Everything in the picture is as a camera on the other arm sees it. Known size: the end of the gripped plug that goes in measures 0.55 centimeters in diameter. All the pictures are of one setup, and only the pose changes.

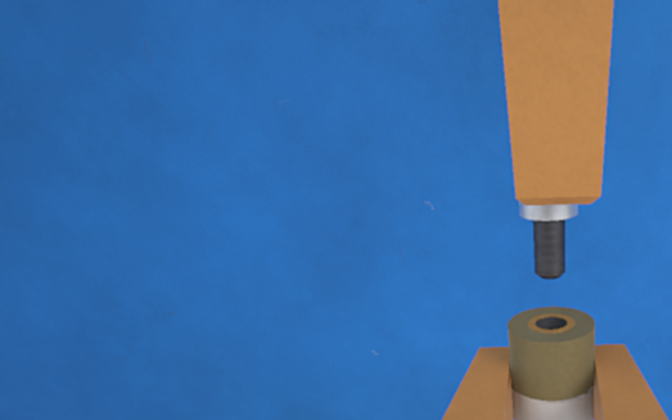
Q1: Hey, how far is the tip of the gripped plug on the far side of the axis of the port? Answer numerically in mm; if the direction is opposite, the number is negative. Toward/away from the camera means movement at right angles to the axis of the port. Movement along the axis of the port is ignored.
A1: 0.0
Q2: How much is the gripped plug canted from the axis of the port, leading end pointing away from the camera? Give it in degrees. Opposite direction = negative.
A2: 0
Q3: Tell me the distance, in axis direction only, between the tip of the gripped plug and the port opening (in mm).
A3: 9.2 mm

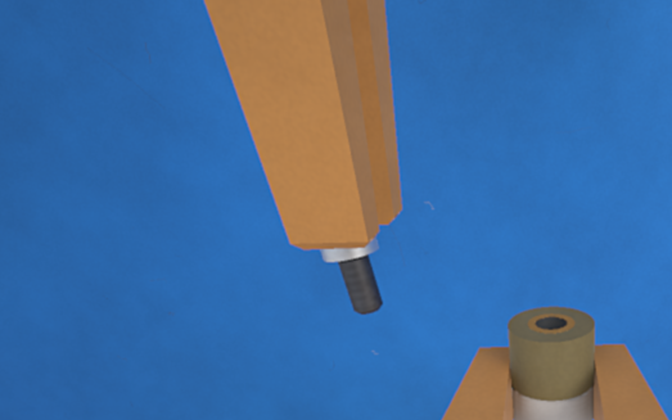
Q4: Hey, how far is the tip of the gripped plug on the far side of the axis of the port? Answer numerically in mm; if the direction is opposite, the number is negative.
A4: 7.9
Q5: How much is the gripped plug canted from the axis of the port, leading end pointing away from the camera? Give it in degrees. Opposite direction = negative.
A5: -4
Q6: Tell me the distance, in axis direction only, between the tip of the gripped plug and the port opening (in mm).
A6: 2.7 mm

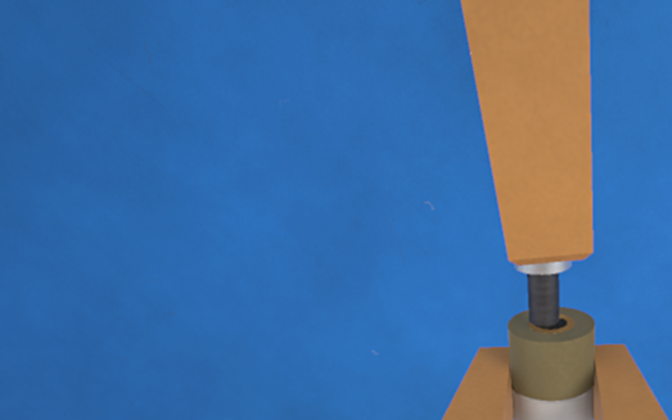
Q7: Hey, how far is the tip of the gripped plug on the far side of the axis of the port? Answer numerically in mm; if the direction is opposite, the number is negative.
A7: -3.6
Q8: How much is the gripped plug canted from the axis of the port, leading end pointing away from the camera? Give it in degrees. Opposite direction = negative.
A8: 1
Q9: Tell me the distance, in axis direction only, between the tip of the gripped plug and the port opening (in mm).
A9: 1.6 mm

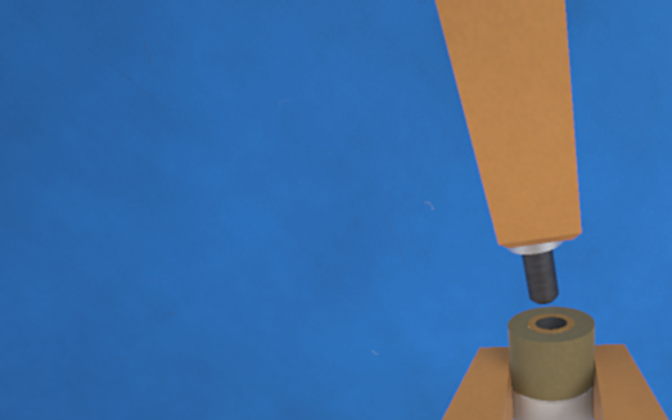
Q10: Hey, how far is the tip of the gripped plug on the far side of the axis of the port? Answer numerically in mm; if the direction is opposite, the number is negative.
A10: -0.4
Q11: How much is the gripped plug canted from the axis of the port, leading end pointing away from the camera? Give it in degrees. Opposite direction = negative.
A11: 6
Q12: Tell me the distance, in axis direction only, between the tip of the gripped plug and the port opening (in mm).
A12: 5.0 mm
